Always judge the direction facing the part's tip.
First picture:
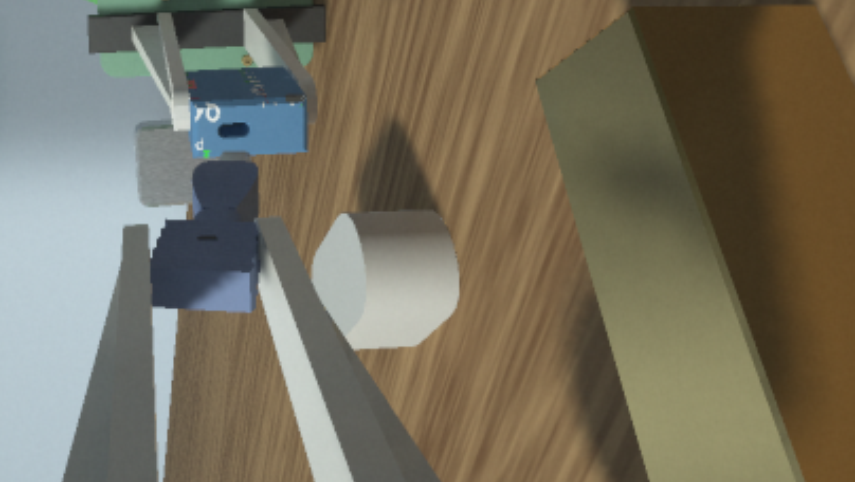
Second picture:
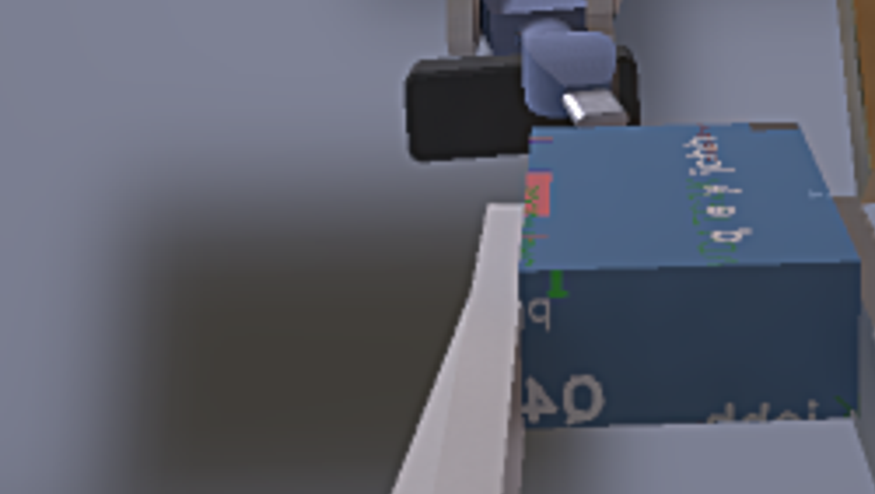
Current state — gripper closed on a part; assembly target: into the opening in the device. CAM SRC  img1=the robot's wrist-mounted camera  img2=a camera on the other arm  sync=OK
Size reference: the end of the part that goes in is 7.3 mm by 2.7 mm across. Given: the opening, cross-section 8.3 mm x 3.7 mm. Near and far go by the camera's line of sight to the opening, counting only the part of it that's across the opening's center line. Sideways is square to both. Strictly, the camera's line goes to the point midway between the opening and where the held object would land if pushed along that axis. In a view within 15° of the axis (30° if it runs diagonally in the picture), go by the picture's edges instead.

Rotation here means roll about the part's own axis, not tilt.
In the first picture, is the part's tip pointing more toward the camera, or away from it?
away
